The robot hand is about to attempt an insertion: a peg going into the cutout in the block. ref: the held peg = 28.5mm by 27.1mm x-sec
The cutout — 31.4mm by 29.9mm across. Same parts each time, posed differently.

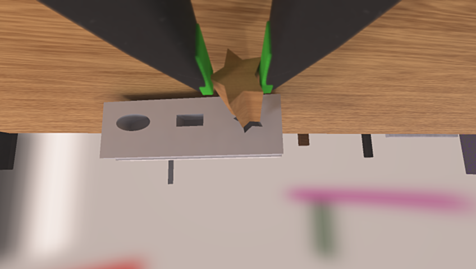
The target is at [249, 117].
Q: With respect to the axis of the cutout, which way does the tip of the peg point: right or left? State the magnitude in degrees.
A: Right, 0.1°
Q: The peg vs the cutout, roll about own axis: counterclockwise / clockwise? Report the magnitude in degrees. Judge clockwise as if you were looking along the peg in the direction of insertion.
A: 0.0°
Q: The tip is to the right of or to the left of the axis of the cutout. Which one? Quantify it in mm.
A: Left, 1.7 mm
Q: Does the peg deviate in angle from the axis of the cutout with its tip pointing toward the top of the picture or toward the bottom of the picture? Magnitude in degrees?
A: Up, 3.7°
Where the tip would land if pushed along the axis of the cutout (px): [247, 116]

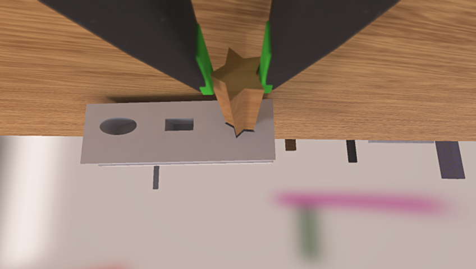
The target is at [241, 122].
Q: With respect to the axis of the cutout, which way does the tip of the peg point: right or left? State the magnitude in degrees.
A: 0.0°
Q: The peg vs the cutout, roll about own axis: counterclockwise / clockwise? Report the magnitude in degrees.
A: 0.0°
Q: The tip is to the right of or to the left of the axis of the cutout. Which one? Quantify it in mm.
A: 0.0 mm
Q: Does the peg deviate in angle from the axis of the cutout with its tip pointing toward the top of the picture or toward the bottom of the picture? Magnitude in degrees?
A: 0.0°
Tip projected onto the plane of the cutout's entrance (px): [241, 122]

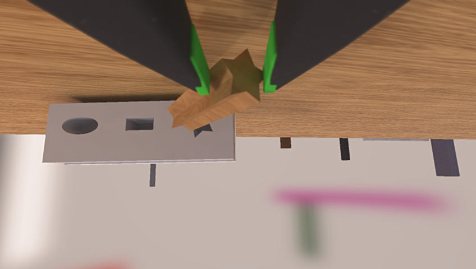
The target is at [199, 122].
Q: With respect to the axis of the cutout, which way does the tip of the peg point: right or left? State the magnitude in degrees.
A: Left, 33.8°
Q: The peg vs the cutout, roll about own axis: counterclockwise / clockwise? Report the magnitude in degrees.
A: Clockwise, 21.1°
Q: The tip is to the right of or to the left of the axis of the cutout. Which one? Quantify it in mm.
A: Left, 10.3 mm
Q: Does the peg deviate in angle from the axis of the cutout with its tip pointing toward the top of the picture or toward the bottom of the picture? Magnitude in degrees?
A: Up, 0.1°
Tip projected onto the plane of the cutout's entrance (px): [189, 122]

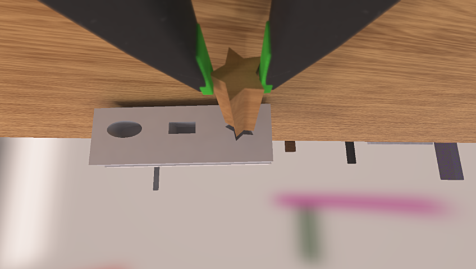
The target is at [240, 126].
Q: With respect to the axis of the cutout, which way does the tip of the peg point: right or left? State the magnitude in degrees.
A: 0.0°
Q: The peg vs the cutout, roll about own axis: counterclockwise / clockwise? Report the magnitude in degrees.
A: 0.0°
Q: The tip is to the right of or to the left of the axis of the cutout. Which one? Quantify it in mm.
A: Right, 0.6 mm
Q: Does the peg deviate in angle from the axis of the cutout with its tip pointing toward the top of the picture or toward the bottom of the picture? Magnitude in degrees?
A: Down, 0.4°
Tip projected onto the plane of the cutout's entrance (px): [241, 126]

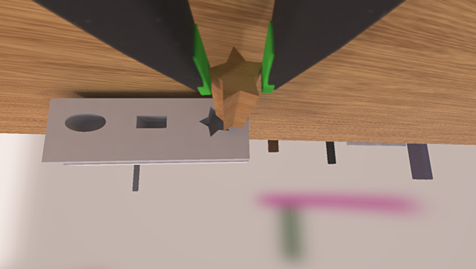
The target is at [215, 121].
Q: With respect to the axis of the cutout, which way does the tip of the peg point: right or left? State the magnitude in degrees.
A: Left, 0.8°
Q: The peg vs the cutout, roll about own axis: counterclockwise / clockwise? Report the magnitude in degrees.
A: Clockwise, 11.2°
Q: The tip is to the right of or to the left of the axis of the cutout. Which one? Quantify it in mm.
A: Right, 15.2 mm
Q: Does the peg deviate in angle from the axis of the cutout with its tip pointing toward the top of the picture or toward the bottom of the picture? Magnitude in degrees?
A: Up, 2.5°
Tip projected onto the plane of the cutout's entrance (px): [231, 119]

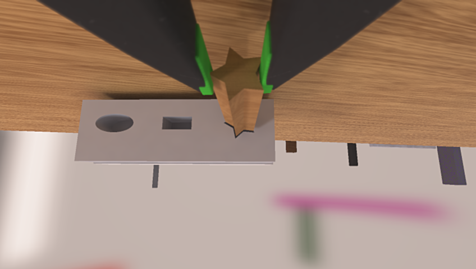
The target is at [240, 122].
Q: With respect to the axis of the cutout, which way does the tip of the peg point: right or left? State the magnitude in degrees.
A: 0.0°
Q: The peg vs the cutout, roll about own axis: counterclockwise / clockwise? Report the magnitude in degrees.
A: 0.0°
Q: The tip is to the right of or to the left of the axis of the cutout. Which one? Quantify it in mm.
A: Right, 0.4 mm
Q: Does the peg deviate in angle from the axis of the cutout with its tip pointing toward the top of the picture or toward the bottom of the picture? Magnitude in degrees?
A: Down, 0.2°
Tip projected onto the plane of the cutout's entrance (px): [241, 122]

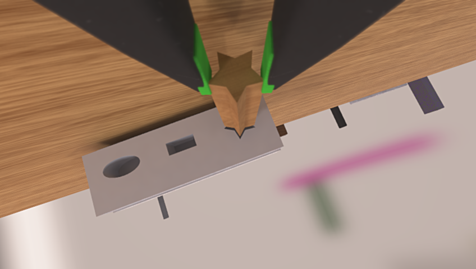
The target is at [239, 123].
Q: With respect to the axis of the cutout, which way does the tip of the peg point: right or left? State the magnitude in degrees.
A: 0.0°
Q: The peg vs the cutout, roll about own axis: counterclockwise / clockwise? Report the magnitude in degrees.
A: 0.0°
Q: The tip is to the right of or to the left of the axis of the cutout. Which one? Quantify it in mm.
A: 0.0 mm
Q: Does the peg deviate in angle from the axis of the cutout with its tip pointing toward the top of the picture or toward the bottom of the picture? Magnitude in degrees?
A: Up, 0.1°
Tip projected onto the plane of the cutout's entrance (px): [239, 123]

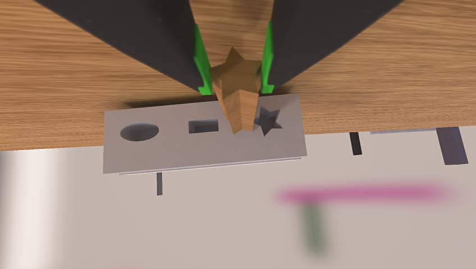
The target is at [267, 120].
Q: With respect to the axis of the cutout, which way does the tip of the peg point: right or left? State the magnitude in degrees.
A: Right, 0.3°
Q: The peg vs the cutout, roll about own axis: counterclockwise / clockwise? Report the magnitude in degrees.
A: Clockwise, 14.2°
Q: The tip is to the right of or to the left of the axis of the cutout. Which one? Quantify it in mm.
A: Left, 25.9 mm
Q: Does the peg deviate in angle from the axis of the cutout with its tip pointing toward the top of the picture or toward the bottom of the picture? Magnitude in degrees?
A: 0.0°
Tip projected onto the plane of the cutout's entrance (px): [240, 121]
